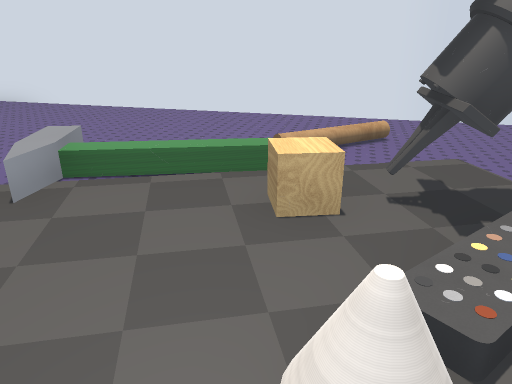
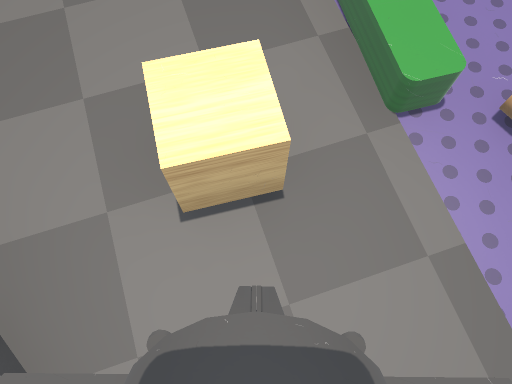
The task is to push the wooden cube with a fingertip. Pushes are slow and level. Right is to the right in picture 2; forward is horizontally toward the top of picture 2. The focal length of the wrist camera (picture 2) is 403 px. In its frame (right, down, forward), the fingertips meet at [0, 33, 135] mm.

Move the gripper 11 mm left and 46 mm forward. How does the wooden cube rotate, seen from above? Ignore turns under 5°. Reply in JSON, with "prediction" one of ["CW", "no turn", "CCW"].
{"prediction": "no turn"}
